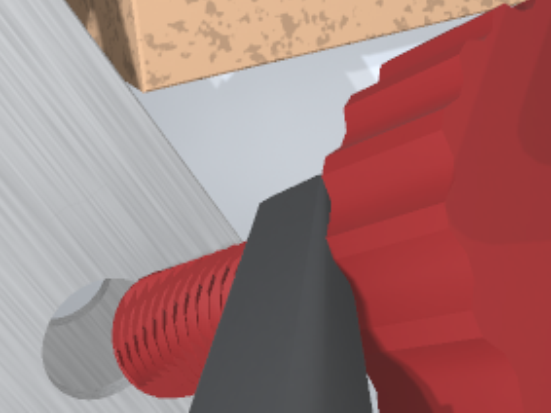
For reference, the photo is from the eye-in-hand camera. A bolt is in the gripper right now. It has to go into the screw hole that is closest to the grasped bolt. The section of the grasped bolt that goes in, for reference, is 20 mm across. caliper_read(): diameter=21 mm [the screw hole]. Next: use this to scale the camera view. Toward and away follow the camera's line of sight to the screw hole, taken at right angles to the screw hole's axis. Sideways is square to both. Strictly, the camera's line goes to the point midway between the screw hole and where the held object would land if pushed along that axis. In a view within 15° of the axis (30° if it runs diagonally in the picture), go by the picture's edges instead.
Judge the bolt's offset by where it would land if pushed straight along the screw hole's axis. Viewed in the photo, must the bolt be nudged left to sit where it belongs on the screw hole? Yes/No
Yes

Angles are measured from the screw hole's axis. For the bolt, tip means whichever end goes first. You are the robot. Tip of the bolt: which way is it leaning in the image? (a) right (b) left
b

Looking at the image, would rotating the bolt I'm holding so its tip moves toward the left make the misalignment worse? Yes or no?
Yes

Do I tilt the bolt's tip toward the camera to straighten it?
Yes.
